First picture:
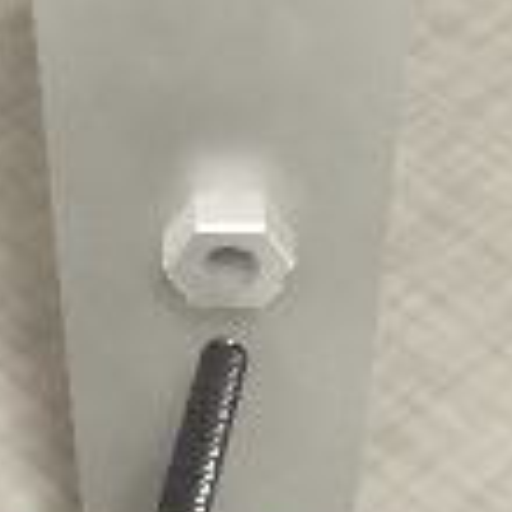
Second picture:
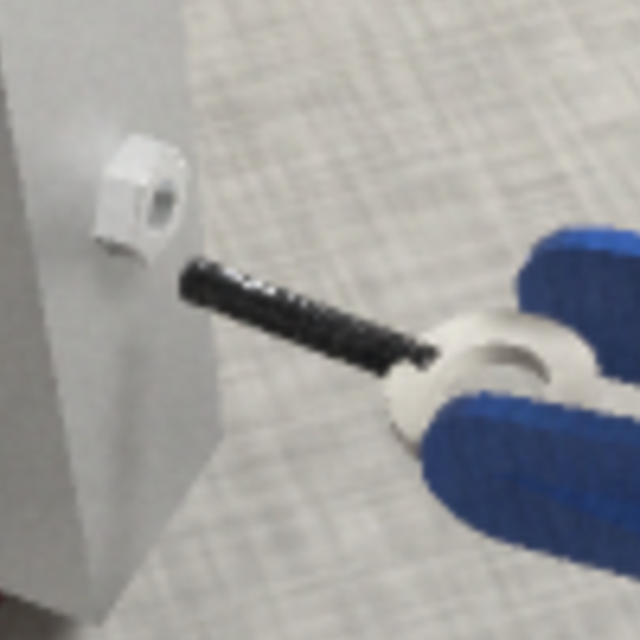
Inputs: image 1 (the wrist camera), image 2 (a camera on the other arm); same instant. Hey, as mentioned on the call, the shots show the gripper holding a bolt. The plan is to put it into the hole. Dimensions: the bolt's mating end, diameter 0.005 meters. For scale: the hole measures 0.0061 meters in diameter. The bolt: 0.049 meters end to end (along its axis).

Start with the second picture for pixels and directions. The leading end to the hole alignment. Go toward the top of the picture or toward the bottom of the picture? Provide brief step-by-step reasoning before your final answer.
Leading end at (191, 279), hole at (162, 206)
Gap along the axis ≈ 2.8 mm
Pushed straight in, it lands at (168, 271)
Its miss has a component of 61.0 px toward the bottom of the picture
Scale that way ≈ 9.5 px/mm
Offset = 61.0 / 9.5 = 6.4 mm
So: Up
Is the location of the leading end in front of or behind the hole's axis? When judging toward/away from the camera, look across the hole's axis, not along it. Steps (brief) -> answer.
The second picture: leading end at (191, 279), hole at (162, 206)
The first picture: leading end at (225, 355), hole at (229, 269)
Let g be the gap along the axis, d the offset away from the second picture's camera, and s the offset downward in the second picture
s ≈ 6.4 mm
In the second picture it looks 5.2 mm out along the axis: 0.92 g + 0.39 d - 0.01 s = 5.2
In the first picture it looks -0.6 mm across the axis (right is positive): 0.65 d - 0.76 s = -0.6
Solving: g = 2.9 mm, d = 6.6 mm
So: Behind
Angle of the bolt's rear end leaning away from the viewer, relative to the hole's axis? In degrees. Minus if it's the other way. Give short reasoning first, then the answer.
If it were straight, the bolt would be seen about 68° from end-on
It's seen about 55° from end-on
Its rear end leans 68 - 55 = 13° toward the viewer, so its leading end points away from the viewer
So: -13
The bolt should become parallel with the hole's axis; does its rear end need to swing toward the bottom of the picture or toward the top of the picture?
Up
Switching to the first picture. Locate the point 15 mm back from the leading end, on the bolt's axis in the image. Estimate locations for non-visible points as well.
(198, 454)
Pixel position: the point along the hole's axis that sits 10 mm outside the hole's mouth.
(231, 346)
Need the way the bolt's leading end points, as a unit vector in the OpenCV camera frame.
[0.19, -0.74, 0.64]
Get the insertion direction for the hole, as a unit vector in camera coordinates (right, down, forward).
[0.00, -0.84, 0.54]
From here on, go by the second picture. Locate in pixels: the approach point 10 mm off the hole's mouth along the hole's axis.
(248, 232)
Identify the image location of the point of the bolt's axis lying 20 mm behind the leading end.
(341, 336)
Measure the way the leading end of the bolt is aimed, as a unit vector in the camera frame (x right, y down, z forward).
[-0.76, -0.35, 0.55]
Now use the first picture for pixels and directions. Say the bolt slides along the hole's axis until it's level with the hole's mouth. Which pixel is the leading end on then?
(224, 334)
